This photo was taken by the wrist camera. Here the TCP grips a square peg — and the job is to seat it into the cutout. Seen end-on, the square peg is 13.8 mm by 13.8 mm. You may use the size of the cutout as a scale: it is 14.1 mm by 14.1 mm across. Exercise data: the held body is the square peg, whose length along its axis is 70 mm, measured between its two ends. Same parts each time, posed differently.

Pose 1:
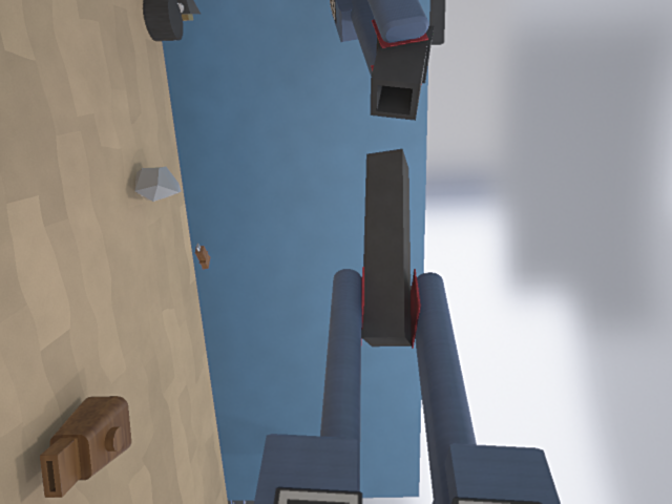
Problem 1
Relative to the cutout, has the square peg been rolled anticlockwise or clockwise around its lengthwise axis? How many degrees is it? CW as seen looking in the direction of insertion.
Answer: 14° anticlockwise

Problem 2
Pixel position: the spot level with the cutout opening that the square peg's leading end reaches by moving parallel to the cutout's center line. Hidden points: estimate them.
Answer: (398, 107)

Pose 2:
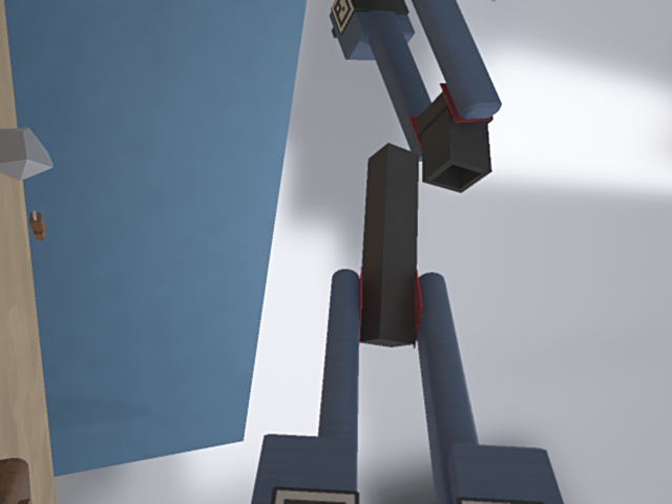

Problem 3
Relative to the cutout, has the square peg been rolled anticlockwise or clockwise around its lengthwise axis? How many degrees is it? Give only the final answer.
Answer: 5° clockwise

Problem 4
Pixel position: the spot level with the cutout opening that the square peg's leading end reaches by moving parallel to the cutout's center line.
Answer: (393, 155)

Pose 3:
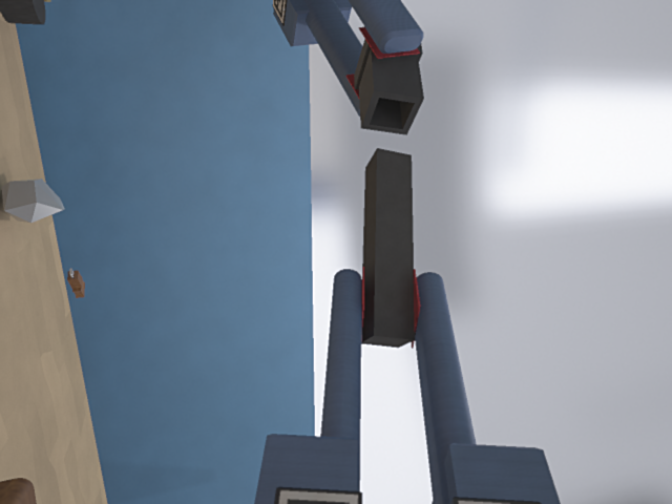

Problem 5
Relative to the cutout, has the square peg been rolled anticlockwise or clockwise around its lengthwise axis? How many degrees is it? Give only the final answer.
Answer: 4° clockwise

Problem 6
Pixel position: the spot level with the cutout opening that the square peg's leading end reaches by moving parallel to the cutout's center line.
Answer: (385, 128)
